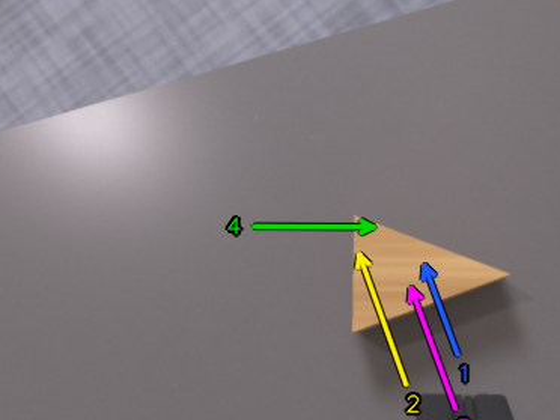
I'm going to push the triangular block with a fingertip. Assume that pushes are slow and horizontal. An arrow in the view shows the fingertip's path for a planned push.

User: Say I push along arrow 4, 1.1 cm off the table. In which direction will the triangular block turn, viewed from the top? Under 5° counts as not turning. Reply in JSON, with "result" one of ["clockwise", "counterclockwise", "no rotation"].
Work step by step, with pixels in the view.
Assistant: The push goes from (254, 226) to (373, 227).
In the view, it goes mostly right.
The center of mass is at (406, 276).
The push's line passes above the center of mass.
Pushing right, above the center of mass, turns it clockwise.
Answer: {"result": "clockwise"}
